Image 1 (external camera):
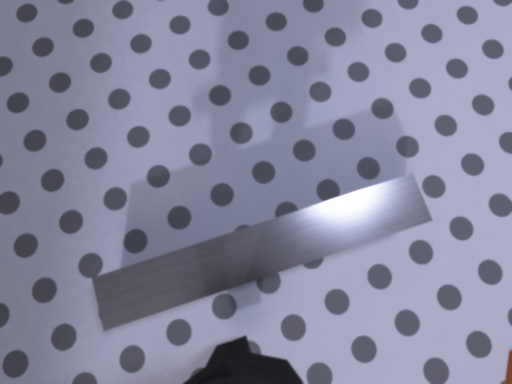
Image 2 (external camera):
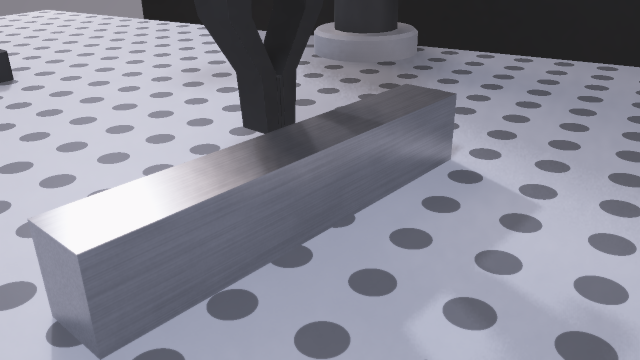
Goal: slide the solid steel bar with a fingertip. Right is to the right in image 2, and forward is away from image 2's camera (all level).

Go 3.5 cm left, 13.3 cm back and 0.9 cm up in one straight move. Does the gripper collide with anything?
Yes.
